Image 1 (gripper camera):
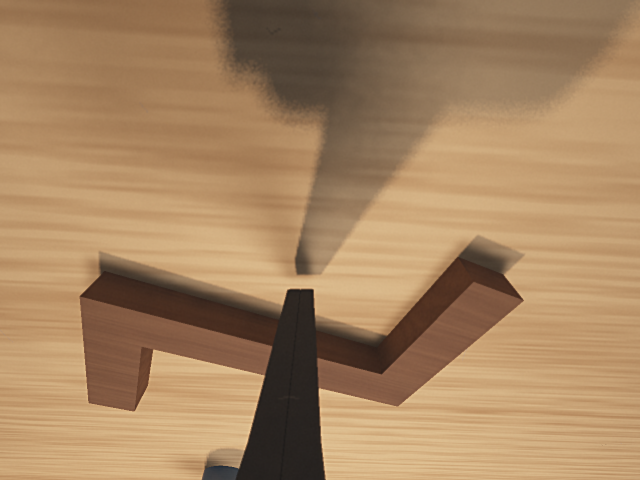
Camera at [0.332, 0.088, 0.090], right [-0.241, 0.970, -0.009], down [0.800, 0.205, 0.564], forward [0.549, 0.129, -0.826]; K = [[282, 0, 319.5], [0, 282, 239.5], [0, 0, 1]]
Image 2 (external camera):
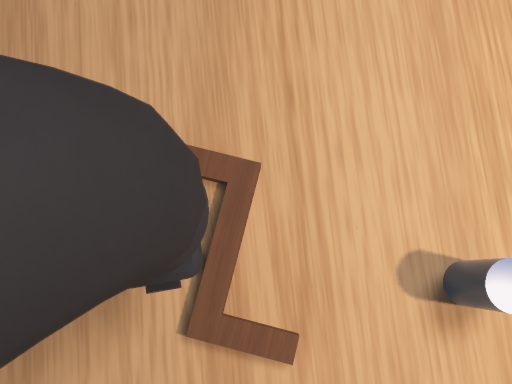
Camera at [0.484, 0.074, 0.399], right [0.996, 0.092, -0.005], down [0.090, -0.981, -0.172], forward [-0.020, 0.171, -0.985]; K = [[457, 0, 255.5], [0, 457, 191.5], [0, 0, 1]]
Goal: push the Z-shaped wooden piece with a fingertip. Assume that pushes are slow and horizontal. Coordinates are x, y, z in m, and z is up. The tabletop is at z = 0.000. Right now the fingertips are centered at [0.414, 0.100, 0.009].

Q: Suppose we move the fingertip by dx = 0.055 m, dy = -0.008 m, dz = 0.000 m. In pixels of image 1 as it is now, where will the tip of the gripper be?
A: [263, 366]

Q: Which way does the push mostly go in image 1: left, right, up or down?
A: down

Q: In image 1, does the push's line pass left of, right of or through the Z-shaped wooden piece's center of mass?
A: Through it

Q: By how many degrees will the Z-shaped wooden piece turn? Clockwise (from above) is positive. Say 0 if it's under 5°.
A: 0

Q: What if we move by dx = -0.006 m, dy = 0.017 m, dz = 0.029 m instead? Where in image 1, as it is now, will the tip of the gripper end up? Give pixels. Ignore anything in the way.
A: [352, 356]

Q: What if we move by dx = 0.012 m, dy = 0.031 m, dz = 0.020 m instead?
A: [370, 368]

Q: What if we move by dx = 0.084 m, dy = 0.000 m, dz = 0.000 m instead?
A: [271, 396]
